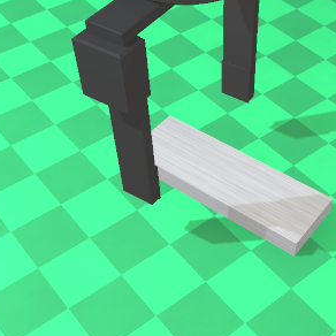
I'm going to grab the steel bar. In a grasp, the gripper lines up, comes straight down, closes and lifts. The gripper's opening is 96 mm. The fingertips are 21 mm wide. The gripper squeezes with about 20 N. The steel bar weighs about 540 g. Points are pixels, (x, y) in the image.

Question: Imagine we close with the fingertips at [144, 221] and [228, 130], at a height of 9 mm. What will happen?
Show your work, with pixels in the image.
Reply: Way in: clear.
The fingers overlap it by 3 mm from their tips.
Width at the pads: 43 mm
Once gripped, the pads press on it head-on.
Weight: about 540 g
Center of mass: [227, 180], 23 mm horizontally from the middle of where it's gripped
The pads can hold that.
Answer: It's held firmly, and lifts cleanly.
